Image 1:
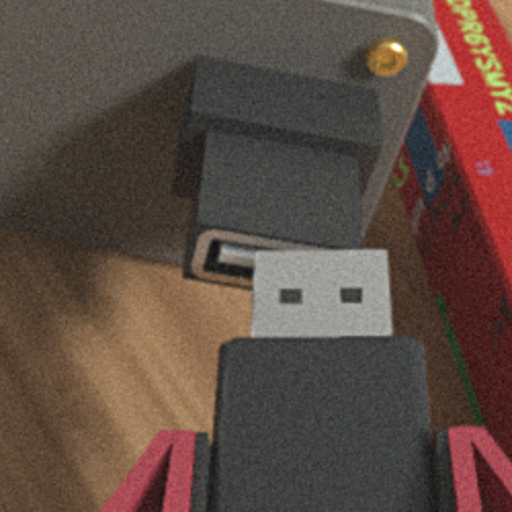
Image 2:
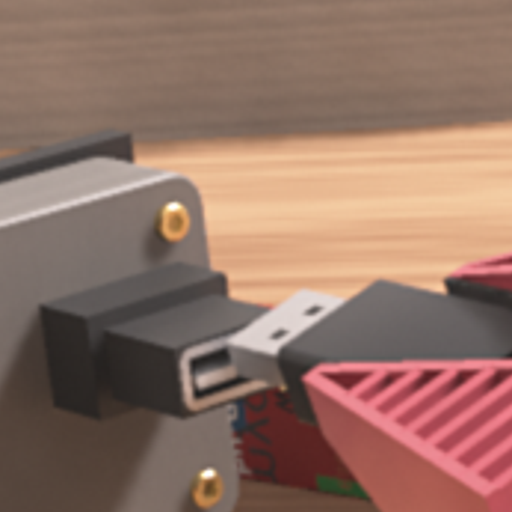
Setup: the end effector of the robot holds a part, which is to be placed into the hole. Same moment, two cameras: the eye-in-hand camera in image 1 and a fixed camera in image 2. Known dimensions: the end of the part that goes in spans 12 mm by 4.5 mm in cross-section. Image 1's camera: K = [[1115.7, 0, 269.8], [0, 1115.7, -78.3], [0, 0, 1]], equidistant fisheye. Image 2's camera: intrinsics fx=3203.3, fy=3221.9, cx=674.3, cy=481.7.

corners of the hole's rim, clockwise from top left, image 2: [187, 358], [276, 329], [281, 371], [193, 401]
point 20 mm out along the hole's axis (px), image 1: [264, 441]
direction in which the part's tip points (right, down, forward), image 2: [-0.71, -0.19, 0.68]
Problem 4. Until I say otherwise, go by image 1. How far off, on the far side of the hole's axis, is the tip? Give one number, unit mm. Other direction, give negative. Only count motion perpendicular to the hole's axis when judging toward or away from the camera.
-2.0
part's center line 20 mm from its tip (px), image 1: [321, 446]
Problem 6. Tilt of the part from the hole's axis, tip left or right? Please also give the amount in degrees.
0°
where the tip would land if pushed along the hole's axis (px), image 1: [320, 252]
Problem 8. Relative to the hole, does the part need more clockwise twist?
Yes.
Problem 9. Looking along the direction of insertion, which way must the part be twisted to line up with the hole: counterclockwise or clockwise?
clockwise
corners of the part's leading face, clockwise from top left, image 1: [254, 249], [386, 247], [385, 279], [256, 281]
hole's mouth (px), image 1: [270, 265]
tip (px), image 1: [320, 265]
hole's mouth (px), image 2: [235, 365]
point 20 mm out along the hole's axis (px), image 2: [351, 396]
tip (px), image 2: [270, 332]
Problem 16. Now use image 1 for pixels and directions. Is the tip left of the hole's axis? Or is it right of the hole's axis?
right
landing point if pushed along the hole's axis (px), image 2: [260, 329]
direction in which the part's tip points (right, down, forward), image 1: [0.03, -0.51, 0.86]
